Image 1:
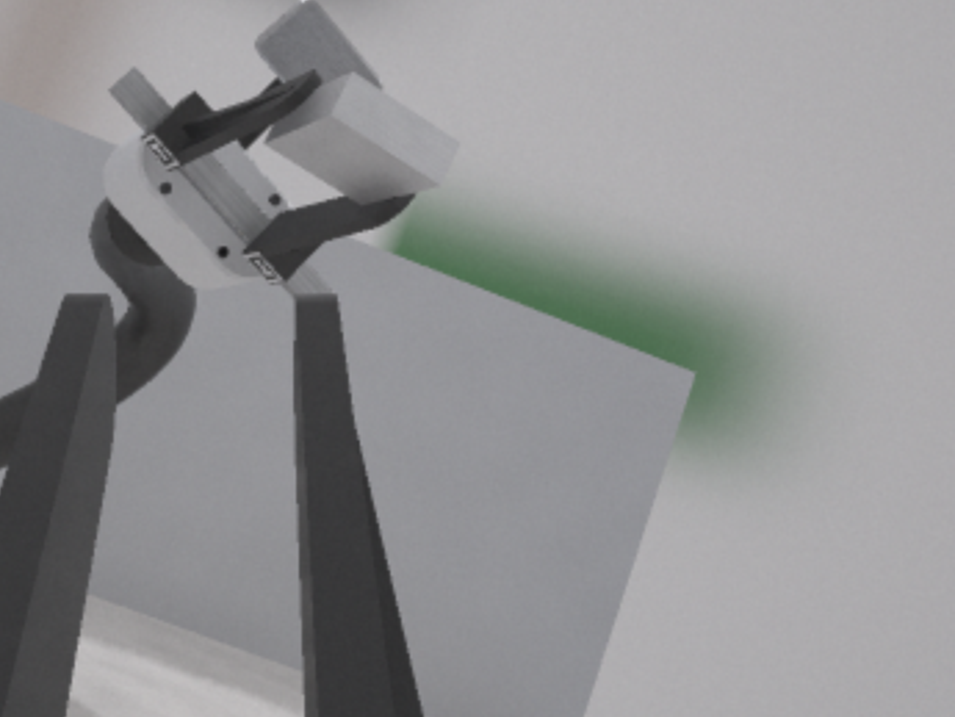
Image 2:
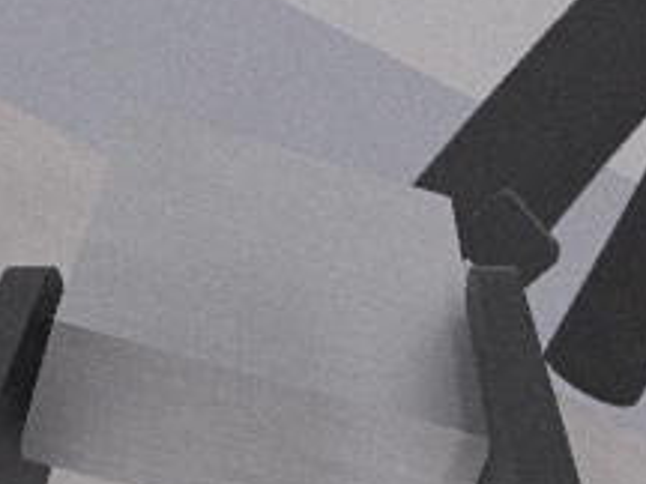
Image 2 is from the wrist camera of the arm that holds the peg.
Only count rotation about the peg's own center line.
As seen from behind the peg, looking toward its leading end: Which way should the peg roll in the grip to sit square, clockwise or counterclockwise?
Counterclockwise
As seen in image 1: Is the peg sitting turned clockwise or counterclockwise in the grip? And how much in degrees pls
18° counterclockwise
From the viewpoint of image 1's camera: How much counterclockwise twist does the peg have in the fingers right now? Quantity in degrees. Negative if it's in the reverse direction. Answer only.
18
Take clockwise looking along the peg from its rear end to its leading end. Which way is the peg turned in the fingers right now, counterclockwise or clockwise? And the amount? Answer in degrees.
18° clockwise
